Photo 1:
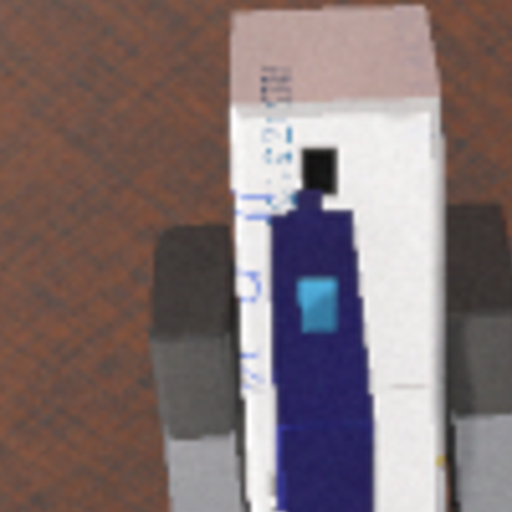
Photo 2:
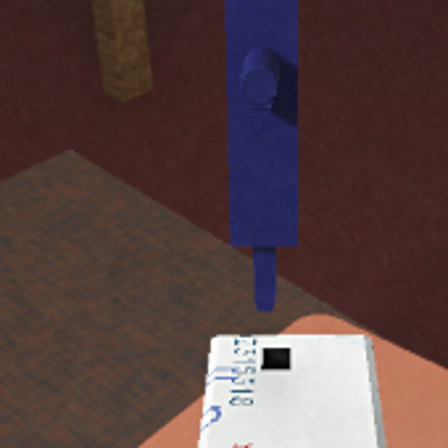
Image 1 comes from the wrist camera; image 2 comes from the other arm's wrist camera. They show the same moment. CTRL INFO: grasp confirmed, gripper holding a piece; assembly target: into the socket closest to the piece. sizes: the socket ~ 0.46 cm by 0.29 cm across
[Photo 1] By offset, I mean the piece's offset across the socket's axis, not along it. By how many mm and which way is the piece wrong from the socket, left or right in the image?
1.1 mm left
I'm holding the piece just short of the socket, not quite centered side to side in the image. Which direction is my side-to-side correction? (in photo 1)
Rightward.
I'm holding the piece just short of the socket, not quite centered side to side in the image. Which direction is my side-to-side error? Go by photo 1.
Leftward.
